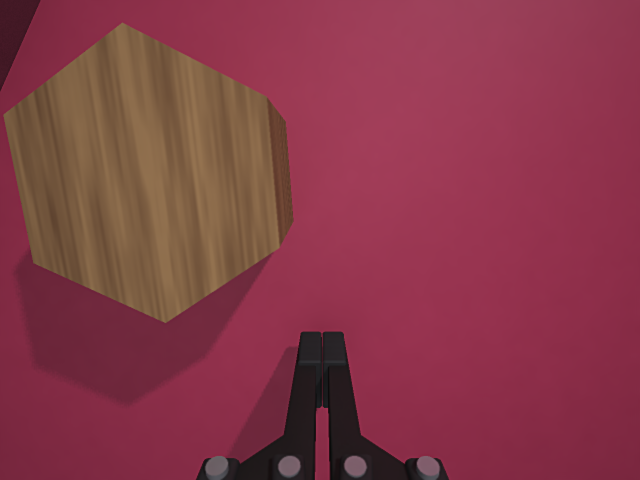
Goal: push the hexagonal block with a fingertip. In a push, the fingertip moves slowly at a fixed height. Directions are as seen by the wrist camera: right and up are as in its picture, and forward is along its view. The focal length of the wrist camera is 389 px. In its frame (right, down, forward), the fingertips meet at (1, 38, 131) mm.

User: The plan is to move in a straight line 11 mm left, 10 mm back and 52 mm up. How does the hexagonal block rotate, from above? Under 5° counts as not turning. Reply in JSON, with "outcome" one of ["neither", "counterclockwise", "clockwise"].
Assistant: {"outcome": "counterclockwise"}
